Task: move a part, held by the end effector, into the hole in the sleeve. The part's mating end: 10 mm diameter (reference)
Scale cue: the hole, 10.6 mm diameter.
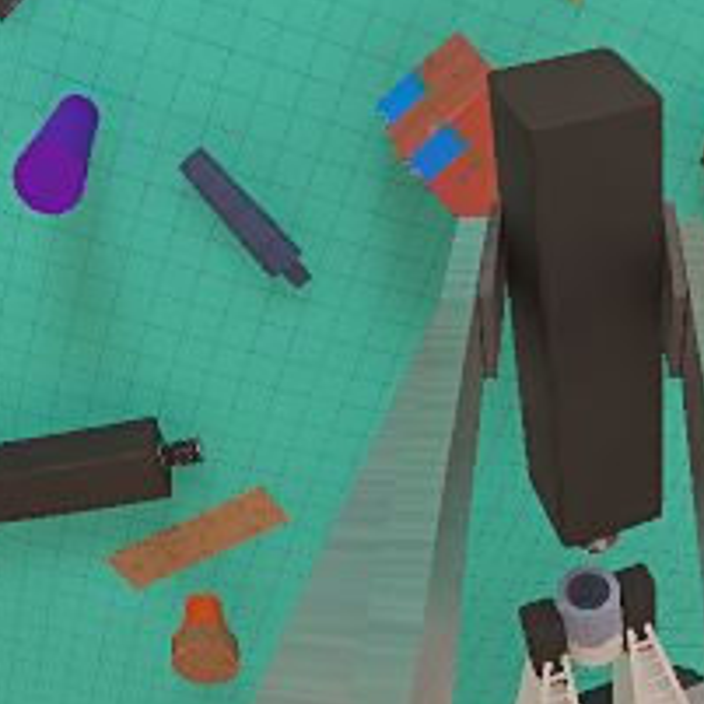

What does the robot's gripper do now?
Tilt the part's back end 5° to the near side, pivoting on its tip. Move the part 3 mm left and 3 mm to the near side. Then push it straight in.
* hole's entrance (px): [587, 591]
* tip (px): [596, 538]
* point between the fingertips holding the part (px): [582, 242]
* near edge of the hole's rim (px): [589, 610]
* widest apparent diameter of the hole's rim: 45 px
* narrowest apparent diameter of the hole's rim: 38 px
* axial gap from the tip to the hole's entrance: 19 mm
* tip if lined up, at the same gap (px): [583, 550]
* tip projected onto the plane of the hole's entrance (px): [600, 579]
